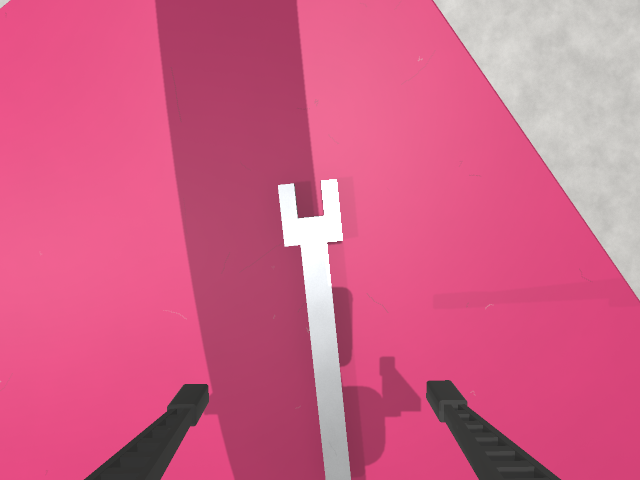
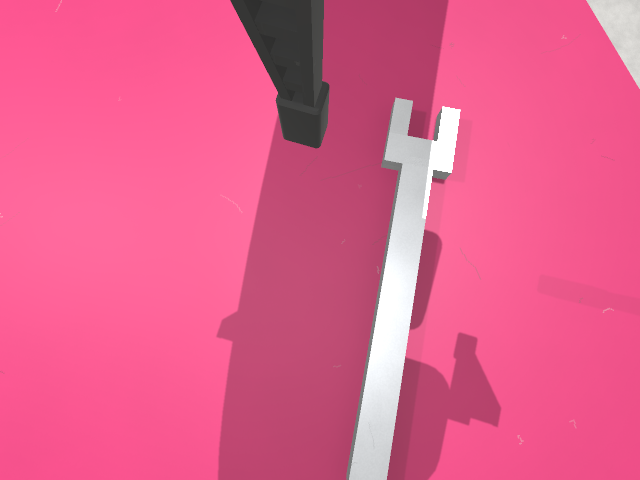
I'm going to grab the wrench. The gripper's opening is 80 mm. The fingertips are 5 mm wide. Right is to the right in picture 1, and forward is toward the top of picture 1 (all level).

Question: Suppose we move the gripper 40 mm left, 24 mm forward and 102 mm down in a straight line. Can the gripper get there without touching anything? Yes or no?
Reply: No
